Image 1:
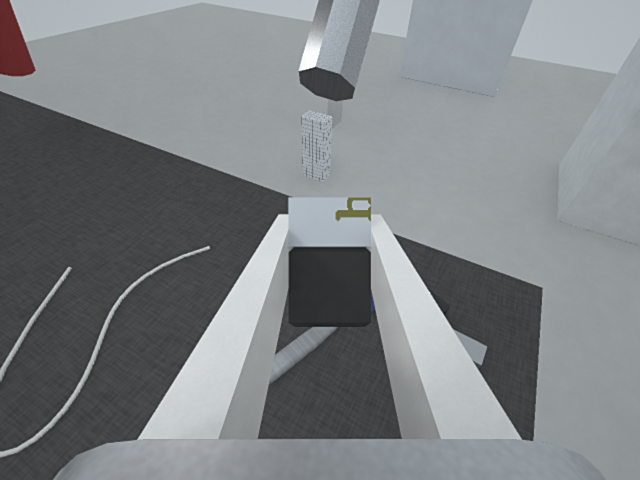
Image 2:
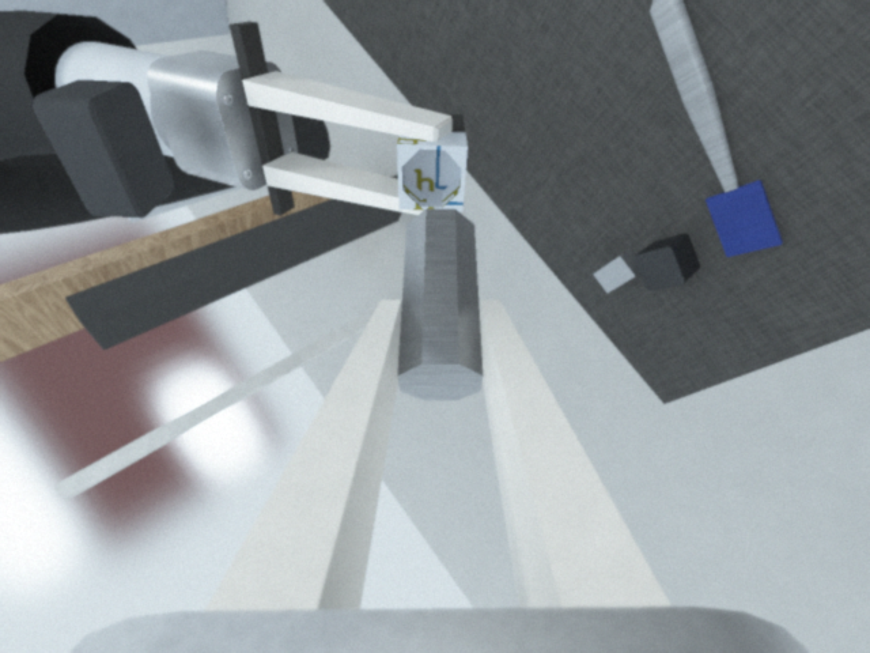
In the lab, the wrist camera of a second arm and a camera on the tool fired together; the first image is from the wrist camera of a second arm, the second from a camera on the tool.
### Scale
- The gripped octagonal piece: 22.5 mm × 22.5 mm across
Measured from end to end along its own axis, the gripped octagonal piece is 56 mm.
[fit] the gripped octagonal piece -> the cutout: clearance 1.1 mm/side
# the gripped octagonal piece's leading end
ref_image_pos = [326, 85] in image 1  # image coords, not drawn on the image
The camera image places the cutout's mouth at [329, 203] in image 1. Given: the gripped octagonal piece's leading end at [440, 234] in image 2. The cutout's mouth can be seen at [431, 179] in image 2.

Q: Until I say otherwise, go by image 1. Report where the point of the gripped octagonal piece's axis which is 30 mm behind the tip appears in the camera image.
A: [346, 13]

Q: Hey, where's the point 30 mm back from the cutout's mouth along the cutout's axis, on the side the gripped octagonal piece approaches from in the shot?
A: [329, 125]

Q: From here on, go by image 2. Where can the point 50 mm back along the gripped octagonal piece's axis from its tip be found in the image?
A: [440, 364]

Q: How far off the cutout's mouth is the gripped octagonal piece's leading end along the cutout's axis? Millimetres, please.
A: 47 mm

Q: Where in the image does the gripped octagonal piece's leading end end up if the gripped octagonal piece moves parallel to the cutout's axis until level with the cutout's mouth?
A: [439, 177]

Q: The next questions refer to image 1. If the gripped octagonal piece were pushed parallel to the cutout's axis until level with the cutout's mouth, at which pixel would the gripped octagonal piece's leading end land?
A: [326, 204]

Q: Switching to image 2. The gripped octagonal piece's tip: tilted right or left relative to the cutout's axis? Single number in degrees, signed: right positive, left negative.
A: 0

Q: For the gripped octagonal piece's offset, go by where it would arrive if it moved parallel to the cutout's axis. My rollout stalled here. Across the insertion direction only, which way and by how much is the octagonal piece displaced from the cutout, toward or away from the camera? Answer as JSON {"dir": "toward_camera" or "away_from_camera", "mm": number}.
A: {"dir": "toward_camera", "mm": 1}

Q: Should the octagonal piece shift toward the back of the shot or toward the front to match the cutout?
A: Toward the back

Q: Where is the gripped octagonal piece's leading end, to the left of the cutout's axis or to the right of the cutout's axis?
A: Right

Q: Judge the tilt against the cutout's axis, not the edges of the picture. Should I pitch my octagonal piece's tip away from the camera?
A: Yes.
